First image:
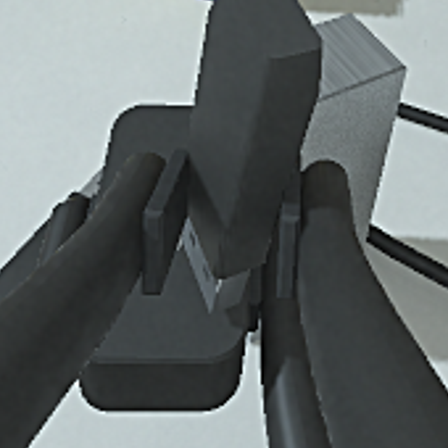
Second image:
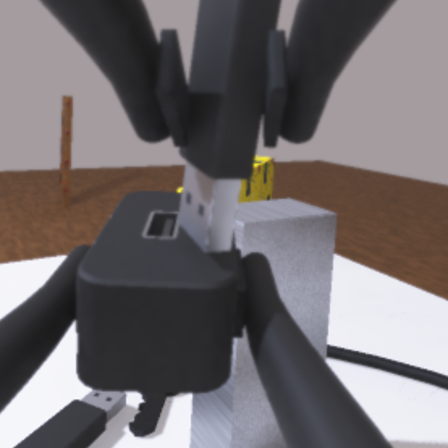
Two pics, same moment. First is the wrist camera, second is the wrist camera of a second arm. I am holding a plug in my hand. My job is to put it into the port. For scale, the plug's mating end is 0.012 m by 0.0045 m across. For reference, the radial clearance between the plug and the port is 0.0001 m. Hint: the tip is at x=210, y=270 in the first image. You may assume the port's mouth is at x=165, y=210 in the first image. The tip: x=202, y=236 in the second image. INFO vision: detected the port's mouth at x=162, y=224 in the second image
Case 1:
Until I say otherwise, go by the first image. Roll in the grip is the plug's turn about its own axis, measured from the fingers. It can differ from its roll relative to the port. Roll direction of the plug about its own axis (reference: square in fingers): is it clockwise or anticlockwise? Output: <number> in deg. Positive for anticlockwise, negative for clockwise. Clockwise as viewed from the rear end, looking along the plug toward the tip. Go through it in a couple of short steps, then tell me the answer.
Across its tip, its midline runs from x=195, y=276 to x=225, y=264
Square in the fingers, that would run from x=194, y=268 to x=226, y=272
So it's rolled about 28° anticlockwise
Final answer: 28
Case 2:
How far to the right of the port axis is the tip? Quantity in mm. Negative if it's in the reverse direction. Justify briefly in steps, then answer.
Tip at x=210, y=270, port at x=165, y=210
Gap along the axis ≈ 2.5 mm
Pushed straight in, it lands at x=209, y=278
Its miss has a component of 46.0 px to the right
Scale that way ≈ 6.87 px/mm
Offset = 46.0 / 6.87 = 6.7 mm
Final answer: 6.7
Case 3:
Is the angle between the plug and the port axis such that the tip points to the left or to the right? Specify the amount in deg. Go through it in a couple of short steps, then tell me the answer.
Tip at x=210, y=270
50 mm back along its center line: x=268, y=26
If it were straight, that would be at x=225, y=18
The difference has a component of 42.1 px to the right
At about 10.1 px/mm, that's 42.1 / 10.1 = 4.2 mm
Its rear end leans asin(4.2 / 50) = 5° that way, so its tip points to the left
Final answer: 5 degrees left
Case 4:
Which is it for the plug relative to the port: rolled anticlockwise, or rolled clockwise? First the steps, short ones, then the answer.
Across its tip, its midline runs from x=195, y=276 to x=225, y=264
Matched to the port, that would run from x=194, y=269 to x=226, y=271
So it's rolled about 25° anticlockwise
Final answer: anticlockwise
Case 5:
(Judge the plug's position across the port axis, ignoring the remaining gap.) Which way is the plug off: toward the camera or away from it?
Toward the camera, 11.4 mm.
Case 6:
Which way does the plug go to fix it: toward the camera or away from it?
Away from the camera, 11.4 mm.
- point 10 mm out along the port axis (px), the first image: x=164, y=172
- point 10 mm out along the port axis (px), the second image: x=165, y=172
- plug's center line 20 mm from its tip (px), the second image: x=220, y=117
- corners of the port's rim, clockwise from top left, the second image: x=154, y=212, x=178, y=213, x=172, y=237, x=145, y=236
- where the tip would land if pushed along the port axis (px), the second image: x=201, y=250
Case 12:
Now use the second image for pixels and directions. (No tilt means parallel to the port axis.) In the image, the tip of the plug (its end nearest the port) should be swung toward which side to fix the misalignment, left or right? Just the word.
right
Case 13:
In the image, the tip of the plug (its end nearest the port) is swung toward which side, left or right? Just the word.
left
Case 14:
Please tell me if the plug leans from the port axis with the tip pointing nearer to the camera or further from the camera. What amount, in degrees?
1 degree further
